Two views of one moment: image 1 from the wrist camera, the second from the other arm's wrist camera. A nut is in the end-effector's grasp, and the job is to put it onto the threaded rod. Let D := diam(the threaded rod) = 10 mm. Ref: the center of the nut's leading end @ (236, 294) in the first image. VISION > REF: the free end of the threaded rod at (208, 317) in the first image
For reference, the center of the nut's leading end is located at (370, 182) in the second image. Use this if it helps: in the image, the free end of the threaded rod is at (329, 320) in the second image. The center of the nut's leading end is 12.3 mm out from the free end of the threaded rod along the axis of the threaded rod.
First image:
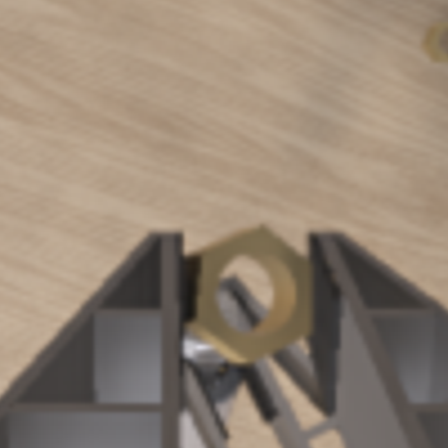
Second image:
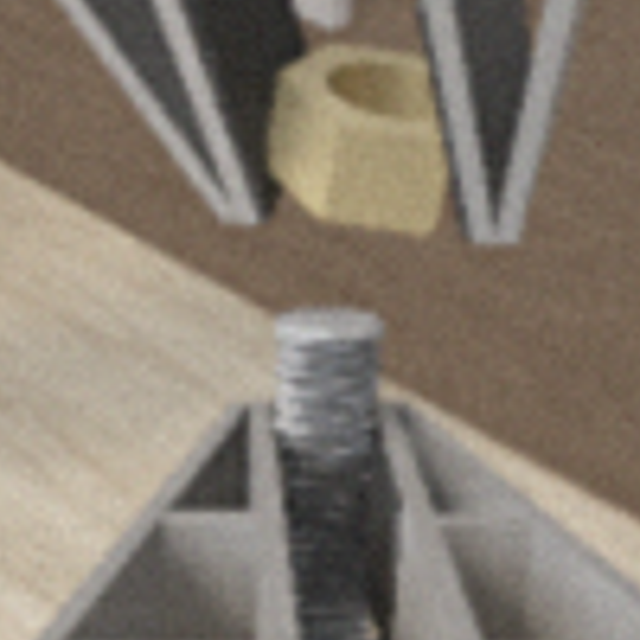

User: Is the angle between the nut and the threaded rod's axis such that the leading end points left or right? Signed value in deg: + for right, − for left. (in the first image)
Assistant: -15
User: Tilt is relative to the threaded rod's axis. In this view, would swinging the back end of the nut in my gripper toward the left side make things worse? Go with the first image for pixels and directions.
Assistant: No
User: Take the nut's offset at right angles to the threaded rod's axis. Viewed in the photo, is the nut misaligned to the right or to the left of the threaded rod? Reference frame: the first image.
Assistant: Right
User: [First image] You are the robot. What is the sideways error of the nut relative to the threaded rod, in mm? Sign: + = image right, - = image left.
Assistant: +3.3 mm
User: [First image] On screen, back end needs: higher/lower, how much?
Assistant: Higher, 15°
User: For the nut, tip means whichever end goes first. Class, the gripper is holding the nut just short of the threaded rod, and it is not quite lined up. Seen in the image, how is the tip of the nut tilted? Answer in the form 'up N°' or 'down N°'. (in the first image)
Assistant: up 15°
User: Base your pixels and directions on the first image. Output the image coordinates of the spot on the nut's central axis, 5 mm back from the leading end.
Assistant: (248, 294)
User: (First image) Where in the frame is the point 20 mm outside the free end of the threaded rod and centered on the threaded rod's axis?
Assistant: (214, 279)
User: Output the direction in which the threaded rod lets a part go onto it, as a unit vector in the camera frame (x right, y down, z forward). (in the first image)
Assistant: [-0.01, 0.30, 0.95]
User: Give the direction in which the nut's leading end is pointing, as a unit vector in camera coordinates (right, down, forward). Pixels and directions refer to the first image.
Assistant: [-0.27, 0.03, 0.96]
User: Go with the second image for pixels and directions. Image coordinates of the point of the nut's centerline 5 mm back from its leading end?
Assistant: (382, 129)
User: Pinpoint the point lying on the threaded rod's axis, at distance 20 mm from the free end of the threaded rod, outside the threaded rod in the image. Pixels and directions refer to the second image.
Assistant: (336, 89)
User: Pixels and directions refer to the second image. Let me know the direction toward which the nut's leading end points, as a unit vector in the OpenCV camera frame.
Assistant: [-0.15, 0.78, 0.61]
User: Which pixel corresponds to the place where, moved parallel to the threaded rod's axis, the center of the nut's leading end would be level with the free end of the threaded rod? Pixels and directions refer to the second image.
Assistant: (365, 323)
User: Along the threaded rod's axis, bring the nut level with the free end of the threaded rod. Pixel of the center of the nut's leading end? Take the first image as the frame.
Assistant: (230, 316)
